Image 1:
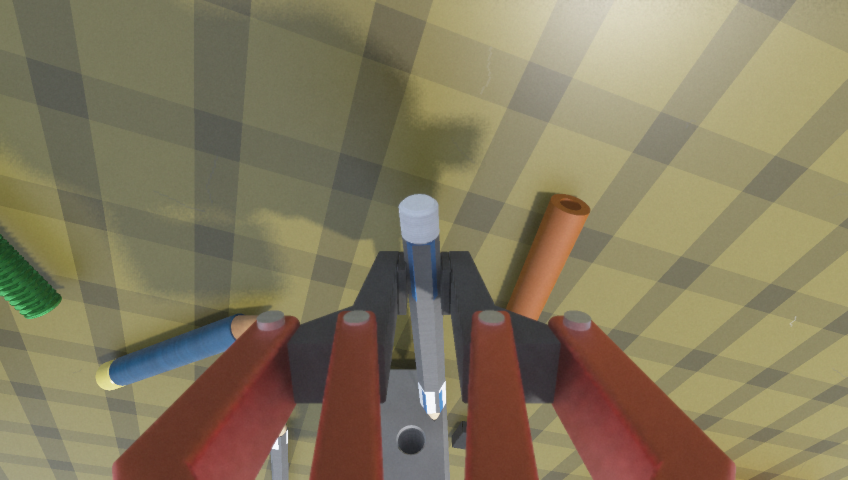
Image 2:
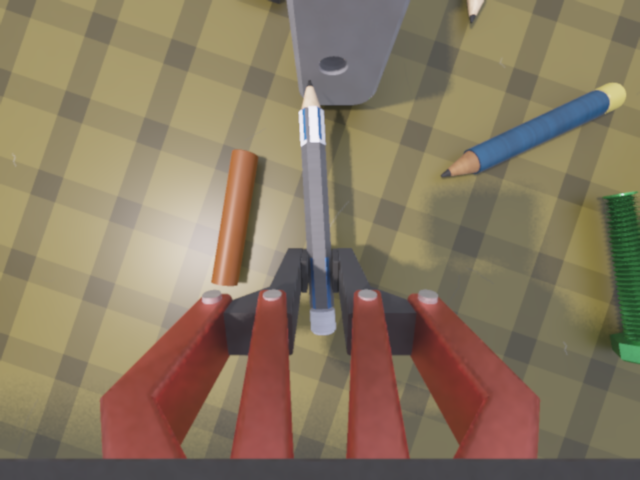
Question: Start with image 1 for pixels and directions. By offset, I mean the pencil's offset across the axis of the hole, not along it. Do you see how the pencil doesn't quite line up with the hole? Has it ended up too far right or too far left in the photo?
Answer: It's ended up too far right.

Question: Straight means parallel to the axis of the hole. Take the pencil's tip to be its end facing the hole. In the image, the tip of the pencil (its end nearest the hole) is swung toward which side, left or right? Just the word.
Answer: right

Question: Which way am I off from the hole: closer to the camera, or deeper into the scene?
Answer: Deeper into the scene.

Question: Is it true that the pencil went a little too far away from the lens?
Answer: Yes

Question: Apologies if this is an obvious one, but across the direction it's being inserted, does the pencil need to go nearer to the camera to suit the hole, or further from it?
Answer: nearer
